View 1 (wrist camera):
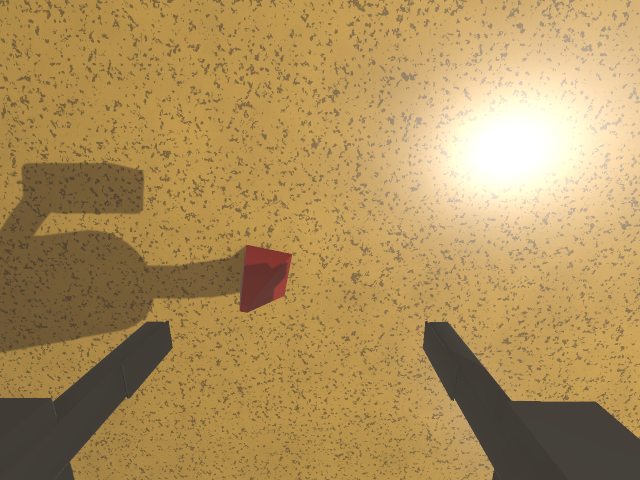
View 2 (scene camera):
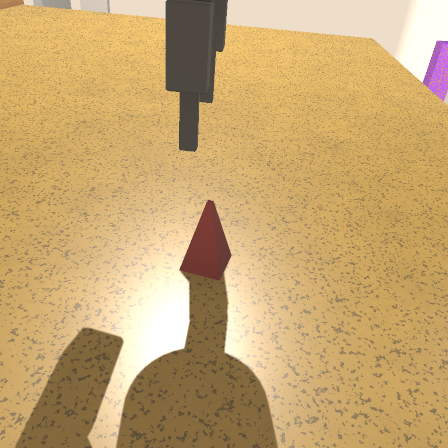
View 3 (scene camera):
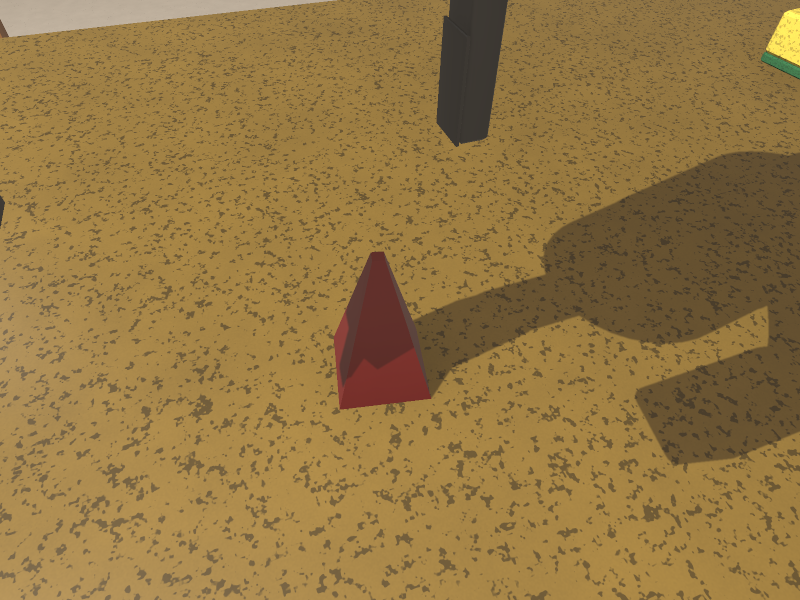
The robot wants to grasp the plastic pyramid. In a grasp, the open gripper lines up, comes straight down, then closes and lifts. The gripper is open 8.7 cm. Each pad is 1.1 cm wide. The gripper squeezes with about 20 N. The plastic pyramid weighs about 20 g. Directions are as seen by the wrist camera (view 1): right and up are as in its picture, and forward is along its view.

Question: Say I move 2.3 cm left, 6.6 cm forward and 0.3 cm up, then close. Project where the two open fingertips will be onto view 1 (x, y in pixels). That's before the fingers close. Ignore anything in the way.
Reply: (191, 290) and (341, 290)

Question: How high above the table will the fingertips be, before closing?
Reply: 3.7 cm

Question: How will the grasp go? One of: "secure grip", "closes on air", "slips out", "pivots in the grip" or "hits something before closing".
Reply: secure grip

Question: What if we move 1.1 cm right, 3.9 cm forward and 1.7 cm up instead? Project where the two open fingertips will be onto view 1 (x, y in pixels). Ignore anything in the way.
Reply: (235, 272) and (416, 272)

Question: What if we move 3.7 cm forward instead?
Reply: (211, 307) and (395, 307)
